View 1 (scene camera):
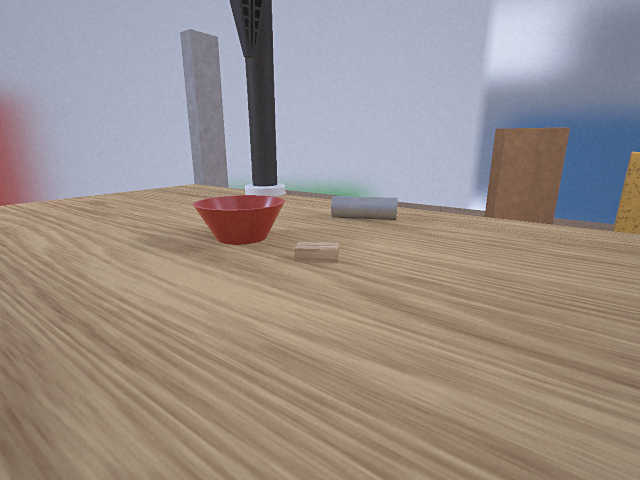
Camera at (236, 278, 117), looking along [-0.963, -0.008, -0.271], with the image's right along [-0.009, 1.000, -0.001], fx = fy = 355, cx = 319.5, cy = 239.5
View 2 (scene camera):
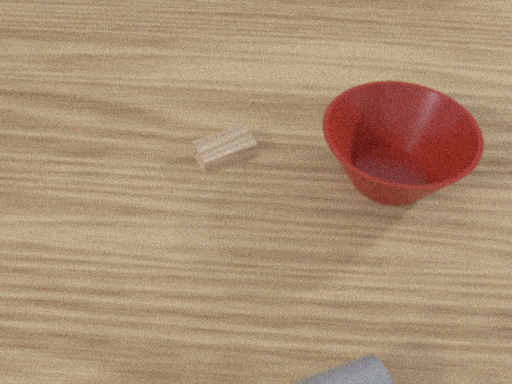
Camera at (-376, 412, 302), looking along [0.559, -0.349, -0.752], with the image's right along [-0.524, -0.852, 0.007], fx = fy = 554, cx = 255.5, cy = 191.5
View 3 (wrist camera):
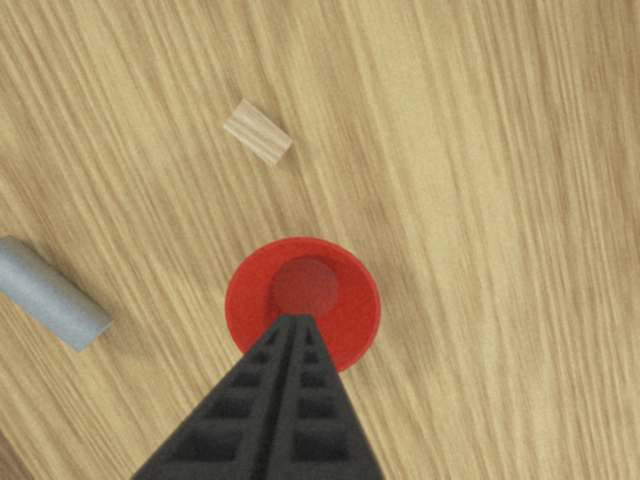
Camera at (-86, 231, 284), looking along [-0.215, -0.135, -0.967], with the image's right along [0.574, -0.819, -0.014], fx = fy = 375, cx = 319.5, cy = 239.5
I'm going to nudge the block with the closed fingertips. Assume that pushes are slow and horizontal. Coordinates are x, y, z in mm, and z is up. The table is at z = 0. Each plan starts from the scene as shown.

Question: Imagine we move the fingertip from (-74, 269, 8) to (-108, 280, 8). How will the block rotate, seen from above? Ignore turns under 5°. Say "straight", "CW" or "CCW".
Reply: CCW

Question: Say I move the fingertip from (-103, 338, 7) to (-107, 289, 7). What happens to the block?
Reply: It slides along with almost no turn.

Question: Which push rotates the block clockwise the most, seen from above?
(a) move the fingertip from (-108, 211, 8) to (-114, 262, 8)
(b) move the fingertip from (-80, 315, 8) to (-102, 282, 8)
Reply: (a)

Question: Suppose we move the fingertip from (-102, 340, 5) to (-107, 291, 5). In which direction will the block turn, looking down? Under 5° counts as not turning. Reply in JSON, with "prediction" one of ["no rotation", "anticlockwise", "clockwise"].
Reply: {"prediction": "no rotation"}

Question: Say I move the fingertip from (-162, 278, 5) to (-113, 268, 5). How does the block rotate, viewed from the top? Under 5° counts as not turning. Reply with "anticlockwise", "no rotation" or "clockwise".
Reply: anticlockwise

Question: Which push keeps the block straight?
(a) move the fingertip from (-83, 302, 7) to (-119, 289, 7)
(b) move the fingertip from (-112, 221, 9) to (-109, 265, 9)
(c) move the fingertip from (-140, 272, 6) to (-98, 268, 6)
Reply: (b)

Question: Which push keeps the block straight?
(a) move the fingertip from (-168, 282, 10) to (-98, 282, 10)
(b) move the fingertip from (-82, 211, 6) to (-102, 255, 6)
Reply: (b)

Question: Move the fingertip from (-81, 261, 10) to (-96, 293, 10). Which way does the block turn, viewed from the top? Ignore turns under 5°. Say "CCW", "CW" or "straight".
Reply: CCW
